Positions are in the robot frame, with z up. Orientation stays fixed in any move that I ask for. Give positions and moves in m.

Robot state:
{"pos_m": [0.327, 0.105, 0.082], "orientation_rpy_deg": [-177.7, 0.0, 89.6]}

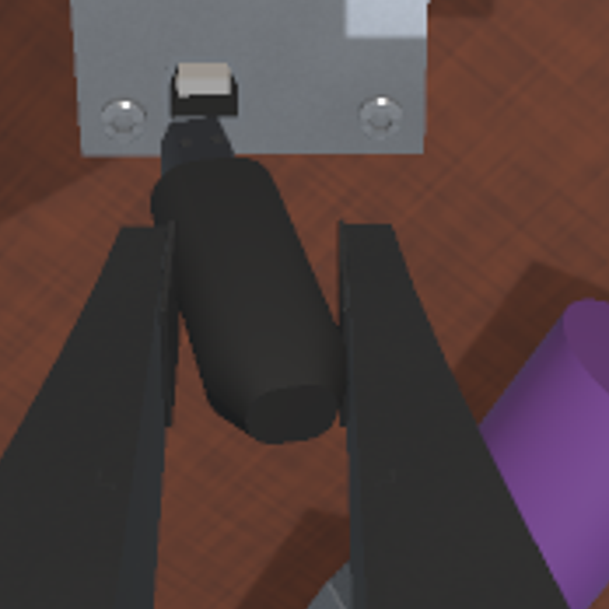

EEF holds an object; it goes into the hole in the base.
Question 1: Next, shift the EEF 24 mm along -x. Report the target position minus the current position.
[-0.024, 0.000, 0.000]
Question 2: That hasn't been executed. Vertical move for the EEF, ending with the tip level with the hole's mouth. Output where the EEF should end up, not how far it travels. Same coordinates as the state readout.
[0.327, 0.105, 0.069]
